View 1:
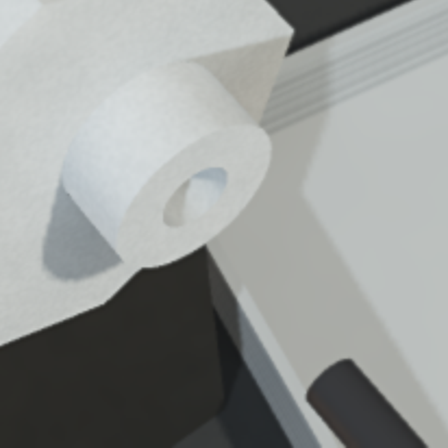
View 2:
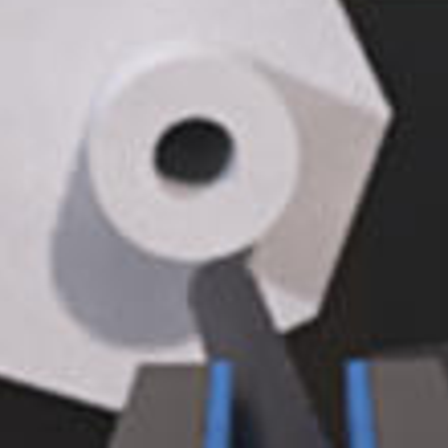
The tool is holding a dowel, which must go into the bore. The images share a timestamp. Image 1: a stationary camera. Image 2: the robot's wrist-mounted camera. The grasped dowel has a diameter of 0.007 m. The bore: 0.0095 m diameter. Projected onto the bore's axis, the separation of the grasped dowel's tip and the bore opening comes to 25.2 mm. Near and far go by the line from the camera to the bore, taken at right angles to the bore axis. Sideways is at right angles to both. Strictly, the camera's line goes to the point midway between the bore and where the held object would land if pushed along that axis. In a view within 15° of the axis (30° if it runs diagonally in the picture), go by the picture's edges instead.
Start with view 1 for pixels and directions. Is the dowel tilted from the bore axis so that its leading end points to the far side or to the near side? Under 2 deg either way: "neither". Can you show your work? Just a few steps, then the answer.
If it were straight, the dowel would be seen about 69° from end-on
It's seen about 69° from end-on
Its rear end leans 69 - 69 = 0°
=> neither

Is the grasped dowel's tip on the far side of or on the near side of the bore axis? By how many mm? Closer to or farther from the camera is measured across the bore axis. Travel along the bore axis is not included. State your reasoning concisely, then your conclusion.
View 1: leading end at (329,380), bore at (195,197)
View 2: leading end at (223,293), bore at (195,159)
Let g be the gap along the axis, d the offset away from view 1's camera, and s the offset to the right in view 1
s ≈ -2.1 mm
In view 1 it looks 25.6 mm out along the axis: 0.89 g + 0.46 d = 25.6
In view 2 it looks 13.0 mm out along the axis: 0.26 g + 0.97 d + 0.03 s = 13.0
Solving: g = 25.3 mm, d = 6.7 mm
=> far side, 6.7 mm
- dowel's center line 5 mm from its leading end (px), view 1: (357,413)
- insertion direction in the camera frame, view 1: [-0.59, -0.60, 0.54]
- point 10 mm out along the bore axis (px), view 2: (204,182)
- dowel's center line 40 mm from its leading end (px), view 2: (278,445)
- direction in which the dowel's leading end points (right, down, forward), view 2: [-0.12, -0.16, 0.98]
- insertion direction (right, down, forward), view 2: [-0.12, -0.16, 0.98]
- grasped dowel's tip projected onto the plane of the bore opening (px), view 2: (198,223)
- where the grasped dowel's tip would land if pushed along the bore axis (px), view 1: (198,228)
